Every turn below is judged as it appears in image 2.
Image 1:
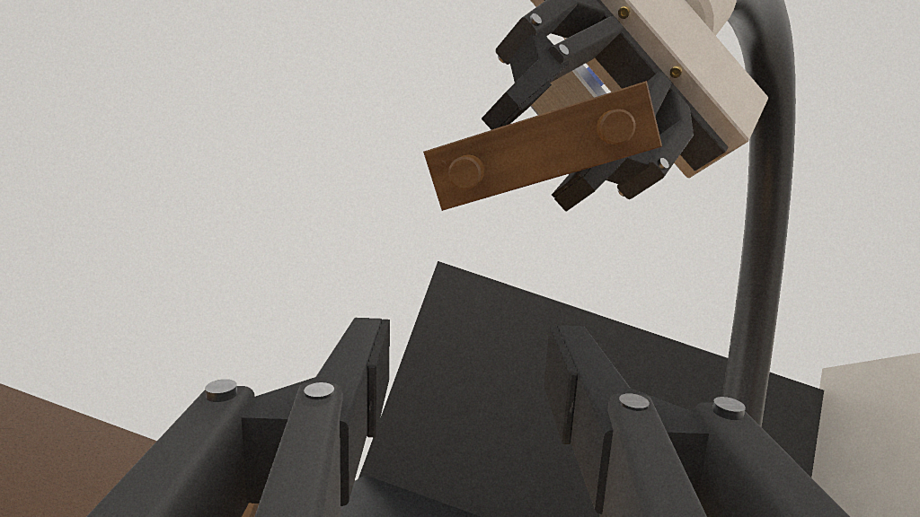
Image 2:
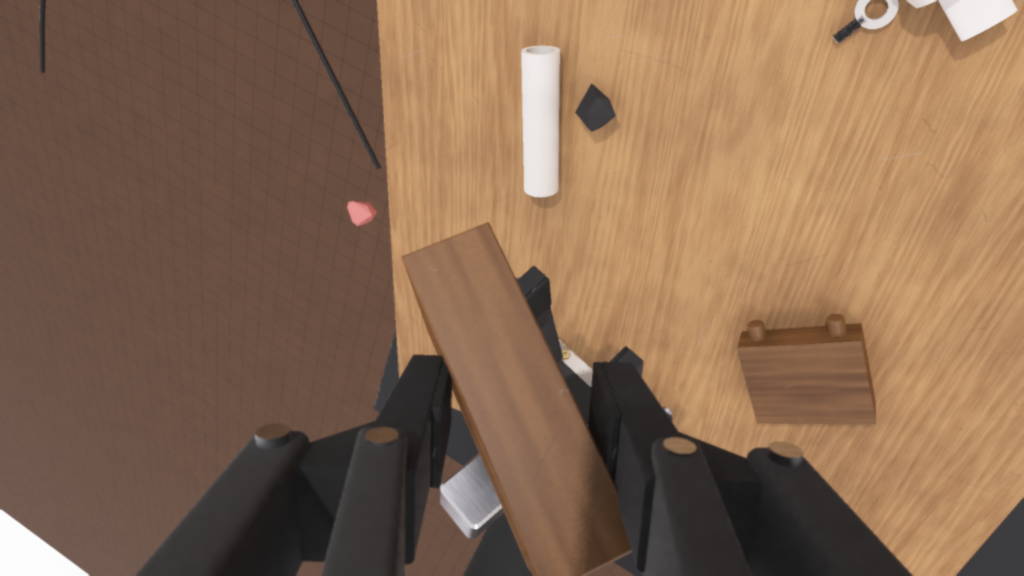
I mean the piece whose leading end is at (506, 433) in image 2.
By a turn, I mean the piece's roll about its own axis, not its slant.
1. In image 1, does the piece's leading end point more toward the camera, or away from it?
toward
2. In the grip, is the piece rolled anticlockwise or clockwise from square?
anticlockwise
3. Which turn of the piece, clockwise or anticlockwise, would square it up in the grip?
clockwise
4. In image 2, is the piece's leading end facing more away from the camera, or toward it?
away
